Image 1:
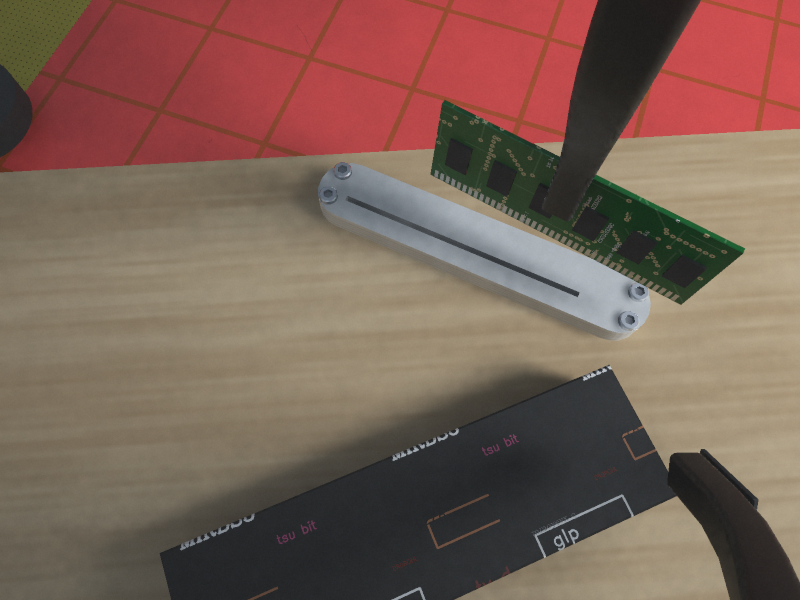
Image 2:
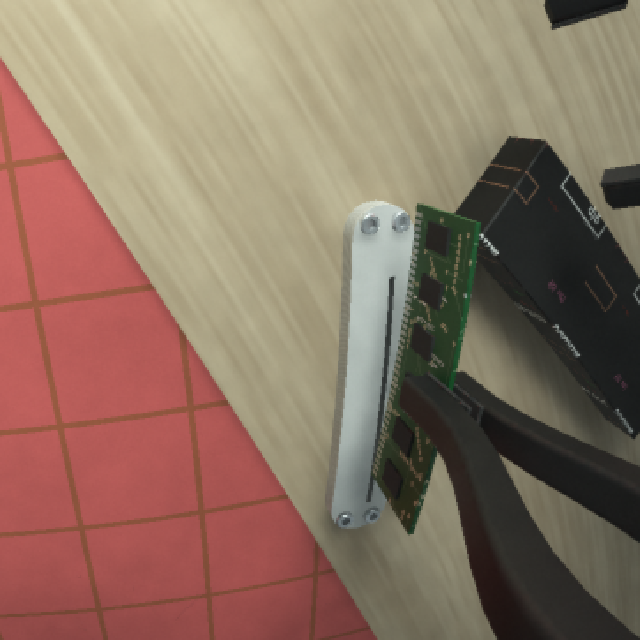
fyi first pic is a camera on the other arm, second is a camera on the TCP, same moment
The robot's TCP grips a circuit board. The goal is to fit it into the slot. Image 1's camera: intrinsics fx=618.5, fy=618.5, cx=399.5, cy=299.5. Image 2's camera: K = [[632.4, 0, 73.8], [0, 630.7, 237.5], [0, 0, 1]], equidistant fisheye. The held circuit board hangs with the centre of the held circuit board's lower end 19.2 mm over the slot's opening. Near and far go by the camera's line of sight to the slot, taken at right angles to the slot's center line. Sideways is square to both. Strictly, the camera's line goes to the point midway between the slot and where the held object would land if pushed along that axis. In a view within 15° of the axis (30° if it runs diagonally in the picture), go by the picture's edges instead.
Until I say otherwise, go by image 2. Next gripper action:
Tilt the circuit board's back end 2° further from the camera, pivoting on its leading end. Twist it 6° anticlockwise, as seen from its back end. Shift the circuit board 15.0 mm toward the bottom of the picture and 22.4 mm further from the camera. Then slide it straight in.

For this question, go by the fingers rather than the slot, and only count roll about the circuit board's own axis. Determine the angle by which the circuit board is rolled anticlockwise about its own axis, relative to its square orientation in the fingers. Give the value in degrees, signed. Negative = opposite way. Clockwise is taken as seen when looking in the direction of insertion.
-1
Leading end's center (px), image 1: [552, 235]
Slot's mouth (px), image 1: [459, 244]
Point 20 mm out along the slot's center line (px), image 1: [465, 215]
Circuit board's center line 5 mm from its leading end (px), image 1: [556, 227]
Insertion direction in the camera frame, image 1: [-0.01, 0.37, 0.93]
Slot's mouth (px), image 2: [382, 399]
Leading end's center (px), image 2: [399, 348]
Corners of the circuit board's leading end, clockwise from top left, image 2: [416, 210], [421, 210], [377, 468], [372, 468]
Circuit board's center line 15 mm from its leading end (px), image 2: [420, 367]
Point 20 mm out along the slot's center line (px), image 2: [407, 426]
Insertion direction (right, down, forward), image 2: [0.04, -0.20, 0.98]
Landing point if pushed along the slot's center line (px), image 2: [374, 326]
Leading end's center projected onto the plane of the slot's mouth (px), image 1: [538, 262]

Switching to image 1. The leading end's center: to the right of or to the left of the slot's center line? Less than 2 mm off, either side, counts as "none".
Right
